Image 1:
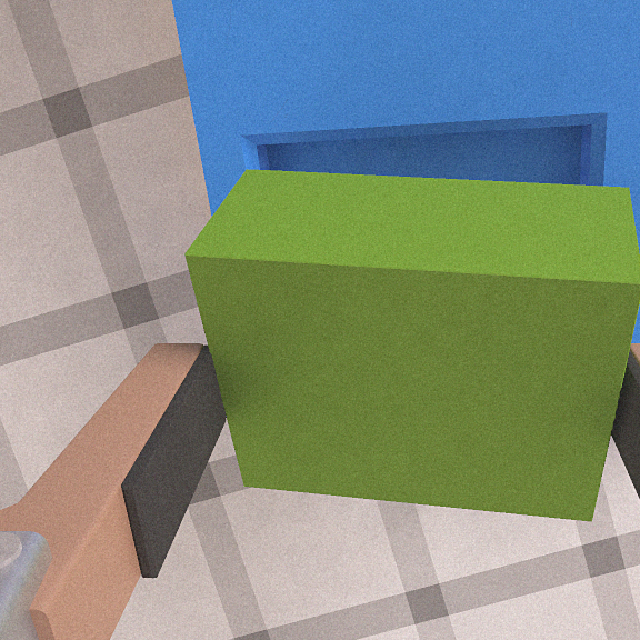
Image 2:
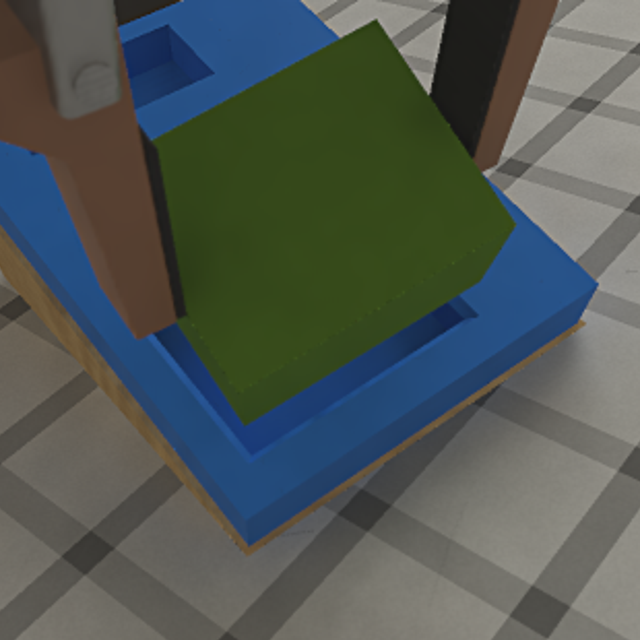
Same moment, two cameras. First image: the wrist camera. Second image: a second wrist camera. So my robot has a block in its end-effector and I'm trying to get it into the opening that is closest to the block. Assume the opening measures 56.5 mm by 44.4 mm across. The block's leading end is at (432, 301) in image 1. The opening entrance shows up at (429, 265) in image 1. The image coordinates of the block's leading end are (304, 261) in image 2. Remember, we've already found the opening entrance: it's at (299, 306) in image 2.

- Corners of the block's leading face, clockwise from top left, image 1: (246, 168), (629, 186), (587, 413), (285, 387)
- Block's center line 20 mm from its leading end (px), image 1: (414, 382)
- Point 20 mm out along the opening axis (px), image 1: (431, 305)
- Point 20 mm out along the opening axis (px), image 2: (301, 240)
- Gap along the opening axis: 15.2 mm
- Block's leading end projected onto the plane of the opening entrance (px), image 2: (303, 310)
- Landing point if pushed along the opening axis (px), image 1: (430, 272)

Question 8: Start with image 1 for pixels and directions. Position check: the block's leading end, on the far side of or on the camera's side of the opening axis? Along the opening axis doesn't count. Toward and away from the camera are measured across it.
Far side

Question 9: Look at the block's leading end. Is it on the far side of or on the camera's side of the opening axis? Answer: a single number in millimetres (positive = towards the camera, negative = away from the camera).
-1.3

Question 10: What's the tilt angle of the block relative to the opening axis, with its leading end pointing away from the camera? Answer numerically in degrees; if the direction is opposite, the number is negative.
-14

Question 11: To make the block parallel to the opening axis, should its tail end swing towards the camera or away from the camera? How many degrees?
Towards, 14°

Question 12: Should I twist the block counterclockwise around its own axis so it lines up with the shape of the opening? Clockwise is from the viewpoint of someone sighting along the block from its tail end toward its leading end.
Yes

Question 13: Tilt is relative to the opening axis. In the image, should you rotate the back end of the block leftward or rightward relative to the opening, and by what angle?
Rightward, 9°
